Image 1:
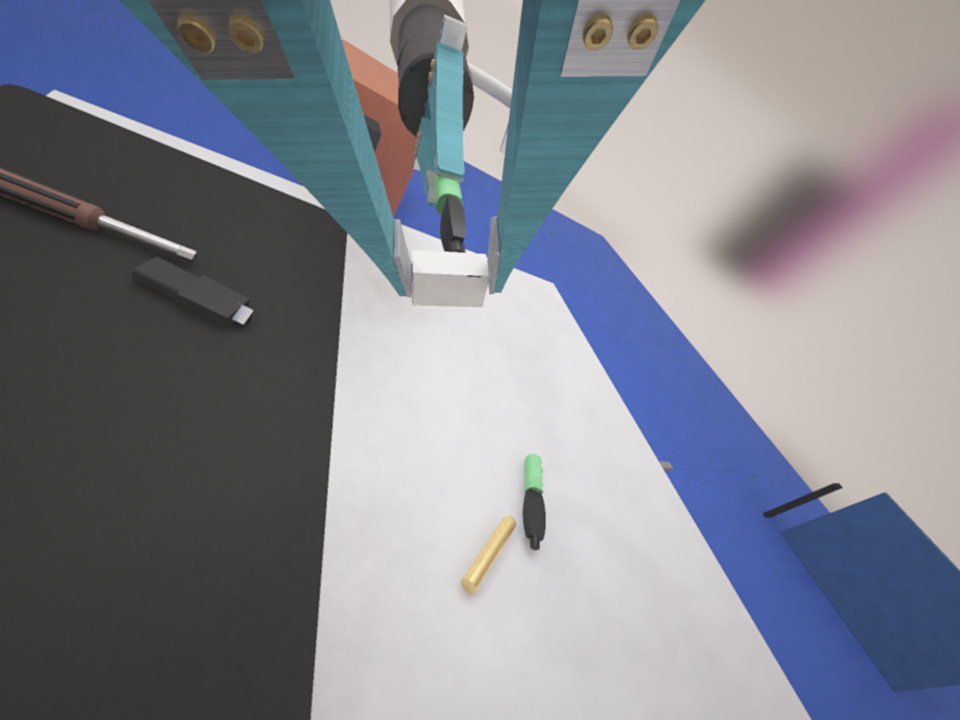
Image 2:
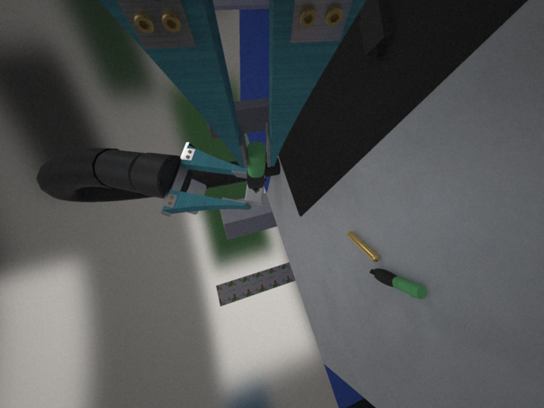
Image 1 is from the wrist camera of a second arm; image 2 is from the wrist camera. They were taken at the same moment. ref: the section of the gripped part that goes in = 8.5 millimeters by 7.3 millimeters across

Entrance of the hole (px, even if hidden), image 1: (451, 270)
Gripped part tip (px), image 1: (456, 255)
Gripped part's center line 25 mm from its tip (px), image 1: (452, 227)
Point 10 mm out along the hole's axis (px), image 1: (449, 257)
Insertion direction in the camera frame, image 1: [0.12, 0.80, -0.58]
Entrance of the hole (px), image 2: (256, 188)
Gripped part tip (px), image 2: (255, 188)
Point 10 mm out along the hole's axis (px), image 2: (256, 185)
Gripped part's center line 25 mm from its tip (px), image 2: (255, 179)
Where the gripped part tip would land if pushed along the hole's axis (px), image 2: (255, 191)
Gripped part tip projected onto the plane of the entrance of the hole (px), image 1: (458, 270)
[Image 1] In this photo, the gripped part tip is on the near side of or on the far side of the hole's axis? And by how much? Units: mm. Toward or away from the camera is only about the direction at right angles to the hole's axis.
0.2 mm to the far side
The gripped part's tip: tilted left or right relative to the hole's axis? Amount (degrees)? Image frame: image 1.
1° right
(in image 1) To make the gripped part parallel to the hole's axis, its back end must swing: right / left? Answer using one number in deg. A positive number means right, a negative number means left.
1
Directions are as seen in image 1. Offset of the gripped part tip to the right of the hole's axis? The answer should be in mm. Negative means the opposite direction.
3.6
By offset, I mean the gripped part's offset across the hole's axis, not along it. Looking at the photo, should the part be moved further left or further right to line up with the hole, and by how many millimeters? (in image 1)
Further left, 3.6 mm
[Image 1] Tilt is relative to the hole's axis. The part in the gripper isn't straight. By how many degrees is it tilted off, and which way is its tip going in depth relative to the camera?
2°, tip toward the camera
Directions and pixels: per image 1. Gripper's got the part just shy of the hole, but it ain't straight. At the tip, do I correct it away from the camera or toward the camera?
Away
